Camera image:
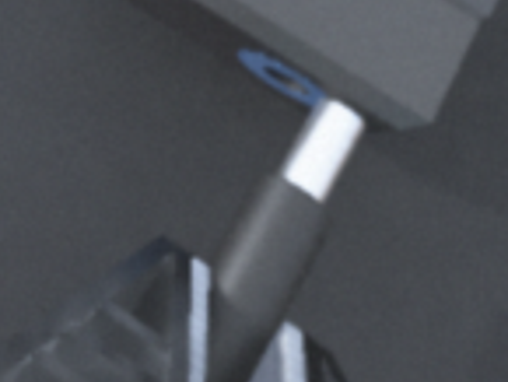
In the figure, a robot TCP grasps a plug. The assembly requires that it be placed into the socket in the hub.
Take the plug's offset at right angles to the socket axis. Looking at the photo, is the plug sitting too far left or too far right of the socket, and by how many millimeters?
Too far right, 6.8 mm
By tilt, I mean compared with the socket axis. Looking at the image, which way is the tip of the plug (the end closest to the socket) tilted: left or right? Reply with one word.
right
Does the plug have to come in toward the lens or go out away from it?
out
